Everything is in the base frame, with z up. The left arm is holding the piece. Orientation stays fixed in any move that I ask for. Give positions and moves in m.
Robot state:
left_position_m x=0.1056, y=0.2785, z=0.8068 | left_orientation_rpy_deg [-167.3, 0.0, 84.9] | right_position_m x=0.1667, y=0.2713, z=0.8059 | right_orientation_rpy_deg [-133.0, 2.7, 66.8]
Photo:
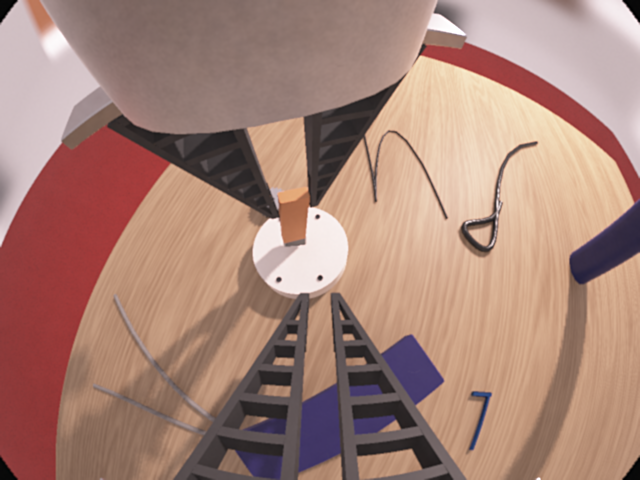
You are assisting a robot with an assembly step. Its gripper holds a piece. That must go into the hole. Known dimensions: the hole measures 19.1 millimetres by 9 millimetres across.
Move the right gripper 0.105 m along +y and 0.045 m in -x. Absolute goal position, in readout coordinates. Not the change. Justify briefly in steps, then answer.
Now at x=0.1667, y=0.2713, z=0.8059
Move by x=-0.0450, y=0.1050, z=0.0000
x: 0.1667 - 0.0450 = 0.1217
y: 0.2713 + 0.1050 = 0.3763
z: 0.8059 + 0.0000 = 0.8059
Answer: x=0.1217, y=0.3763, z=0.8059

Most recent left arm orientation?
[-167.3, 0.0, 84.9]

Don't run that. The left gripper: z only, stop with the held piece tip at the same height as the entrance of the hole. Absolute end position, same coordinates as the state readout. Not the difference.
x=0.1056, y=0.2785, z=0.7989
